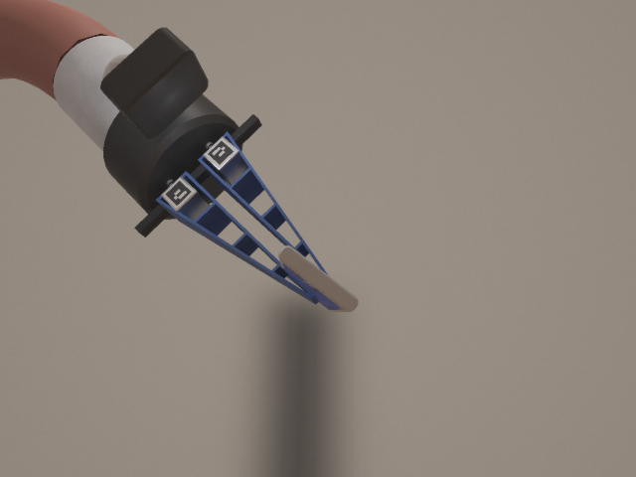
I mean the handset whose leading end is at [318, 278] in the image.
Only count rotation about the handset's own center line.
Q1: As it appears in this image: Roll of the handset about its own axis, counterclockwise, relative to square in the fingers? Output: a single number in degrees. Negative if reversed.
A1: 7
